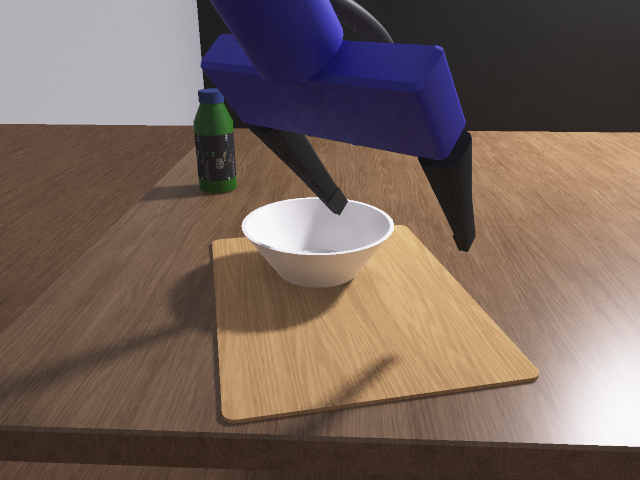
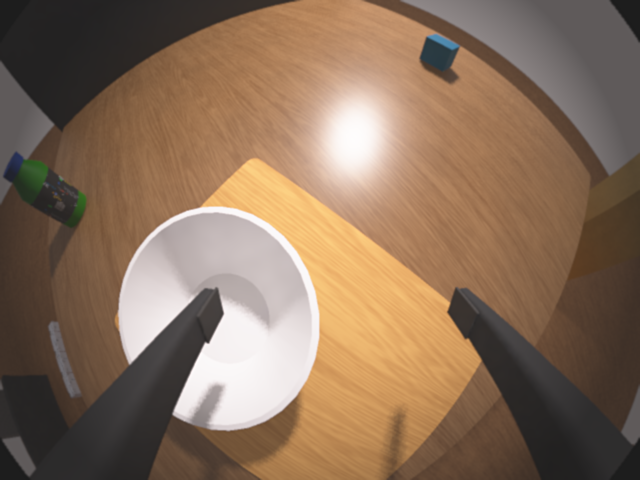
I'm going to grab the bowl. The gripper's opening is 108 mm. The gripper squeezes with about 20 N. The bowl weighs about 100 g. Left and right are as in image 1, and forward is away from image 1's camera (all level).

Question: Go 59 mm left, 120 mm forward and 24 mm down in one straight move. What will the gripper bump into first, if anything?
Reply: The bowl
